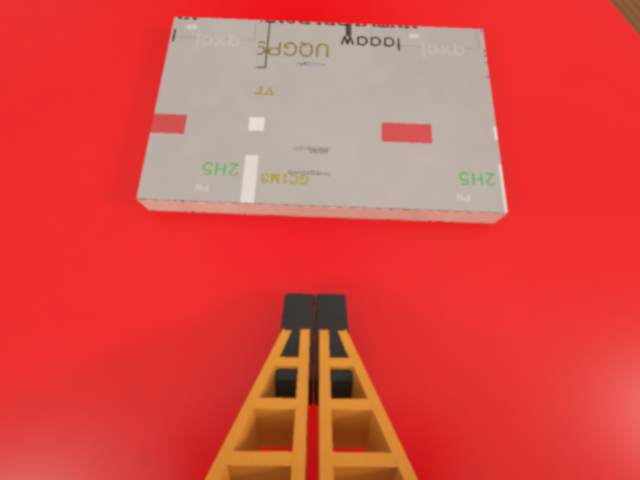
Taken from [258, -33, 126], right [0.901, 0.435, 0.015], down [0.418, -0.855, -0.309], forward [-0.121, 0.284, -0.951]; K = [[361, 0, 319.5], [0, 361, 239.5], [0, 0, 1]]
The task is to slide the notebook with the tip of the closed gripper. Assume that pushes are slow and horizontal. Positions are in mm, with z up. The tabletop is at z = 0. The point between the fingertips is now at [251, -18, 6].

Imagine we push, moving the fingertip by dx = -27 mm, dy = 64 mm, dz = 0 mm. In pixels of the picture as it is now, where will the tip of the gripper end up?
[324, 126]

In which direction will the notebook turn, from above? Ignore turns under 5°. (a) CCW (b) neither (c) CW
b

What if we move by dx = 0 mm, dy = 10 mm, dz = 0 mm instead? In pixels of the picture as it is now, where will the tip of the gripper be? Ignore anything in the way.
[327, 280]

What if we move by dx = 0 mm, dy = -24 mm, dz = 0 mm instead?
[281, 375]

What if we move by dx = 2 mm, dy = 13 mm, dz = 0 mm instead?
[336, 274]

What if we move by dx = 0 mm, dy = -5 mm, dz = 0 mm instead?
[307, 321]
